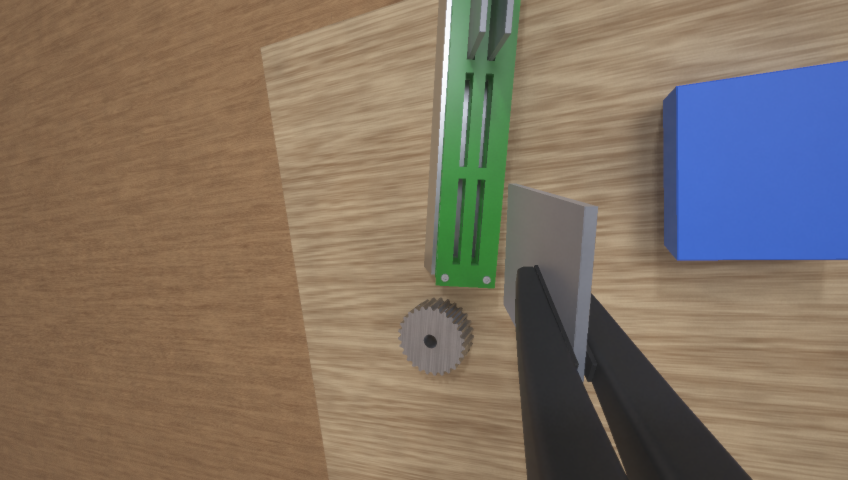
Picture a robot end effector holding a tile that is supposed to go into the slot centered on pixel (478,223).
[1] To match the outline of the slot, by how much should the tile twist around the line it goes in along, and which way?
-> Clockwise, 3°.
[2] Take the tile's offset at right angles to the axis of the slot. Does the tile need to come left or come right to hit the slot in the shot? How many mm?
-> Left, 2.7 mm
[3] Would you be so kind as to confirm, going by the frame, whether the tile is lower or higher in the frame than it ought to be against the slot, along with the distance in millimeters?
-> Higher, 3.3 mm
